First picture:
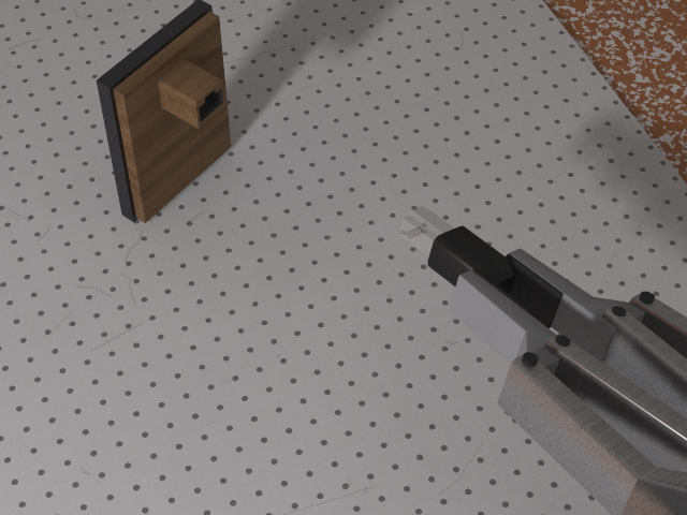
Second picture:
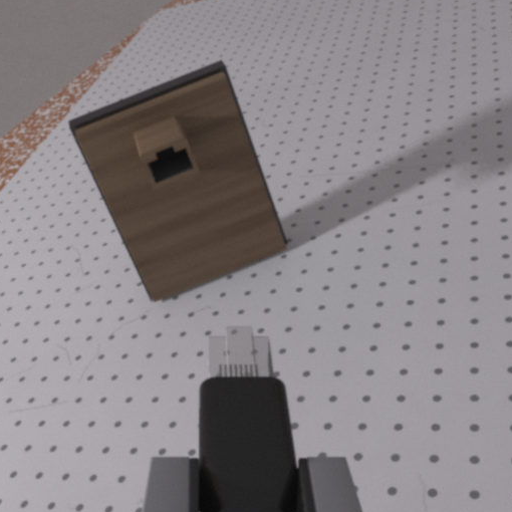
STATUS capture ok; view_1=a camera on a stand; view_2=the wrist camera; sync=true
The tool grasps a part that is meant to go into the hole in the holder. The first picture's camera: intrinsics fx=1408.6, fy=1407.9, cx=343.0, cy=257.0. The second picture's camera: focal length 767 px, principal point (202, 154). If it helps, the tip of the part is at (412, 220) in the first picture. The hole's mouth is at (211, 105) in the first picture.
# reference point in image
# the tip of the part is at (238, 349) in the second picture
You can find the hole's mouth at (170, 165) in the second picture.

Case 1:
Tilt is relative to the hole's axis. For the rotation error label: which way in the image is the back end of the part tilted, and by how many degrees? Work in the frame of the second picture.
Left, 10°
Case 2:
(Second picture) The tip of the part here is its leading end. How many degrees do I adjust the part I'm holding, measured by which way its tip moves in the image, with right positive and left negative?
-10°
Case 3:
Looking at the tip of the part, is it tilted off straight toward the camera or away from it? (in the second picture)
Away
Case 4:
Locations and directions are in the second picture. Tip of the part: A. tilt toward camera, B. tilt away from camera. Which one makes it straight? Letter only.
A
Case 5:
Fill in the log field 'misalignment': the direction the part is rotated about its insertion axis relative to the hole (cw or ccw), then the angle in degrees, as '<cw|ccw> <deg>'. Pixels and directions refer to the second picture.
cw 19
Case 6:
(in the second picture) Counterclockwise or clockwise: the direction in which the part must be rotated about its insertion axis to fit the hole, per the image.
counterclockwise
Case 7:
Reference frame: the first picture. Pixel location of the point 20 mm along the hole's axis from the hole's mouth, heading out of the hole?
(254, 130)
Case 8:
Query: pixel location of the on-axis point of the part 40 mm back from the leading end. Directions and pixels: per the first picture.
(501, 288)
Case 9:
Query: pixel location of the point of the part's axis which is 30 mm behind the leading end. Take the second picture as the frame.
(246, 469)
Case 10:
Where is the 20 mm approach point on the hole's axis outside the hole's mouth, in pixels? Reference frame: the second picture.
(181, 196)
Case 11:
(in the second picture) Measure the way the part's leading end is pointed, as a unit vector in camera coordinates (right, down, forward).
[0.00, -0.40, 0.91]
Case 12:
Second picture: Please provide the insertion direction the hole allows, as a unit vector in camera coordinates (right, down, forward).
[-0.18, -0.40, 0.90]
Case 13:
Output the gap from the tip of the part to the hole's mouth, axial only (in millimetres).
86.8 mm
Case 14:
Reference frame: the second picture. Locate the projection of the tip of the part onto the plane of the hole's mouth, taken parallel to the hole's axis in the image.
(172, 164)
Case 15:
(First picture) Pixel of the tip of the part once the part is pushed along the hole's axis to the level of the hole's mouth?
(212, 103)
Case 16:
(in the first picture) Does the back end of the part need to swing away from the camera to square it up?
Yes
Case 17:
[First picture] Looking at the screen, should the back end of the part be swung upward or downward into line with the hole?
upward
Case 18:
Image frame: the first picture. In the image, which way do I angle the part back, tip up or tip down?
Tip down
